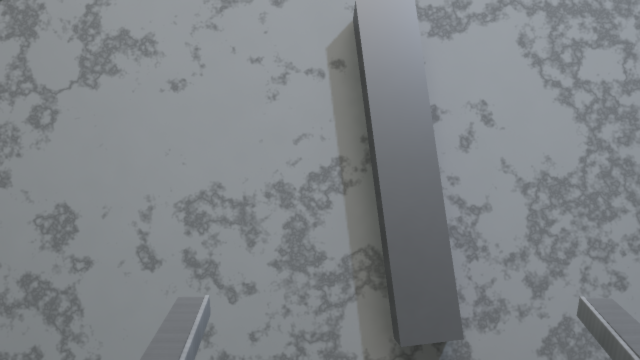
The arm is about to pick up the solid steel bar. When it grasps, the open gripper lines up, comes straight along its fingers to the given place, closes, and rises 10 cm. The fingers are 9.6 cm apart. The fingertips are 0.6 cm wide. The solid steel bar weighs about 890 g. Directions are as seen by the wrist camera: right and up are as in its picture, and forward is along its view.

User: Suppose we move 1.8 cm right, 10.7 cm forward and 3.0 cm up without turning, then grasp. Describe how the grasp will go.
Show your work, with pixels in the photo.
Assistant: Open fingertips: [297, 185] and [508, 186]
Their height above the table: 3.1 cm
Way in: clear.
Between the pads: nothing. They close 0.6 cm short of it.
Answer: The fingers miss it, and close on air.
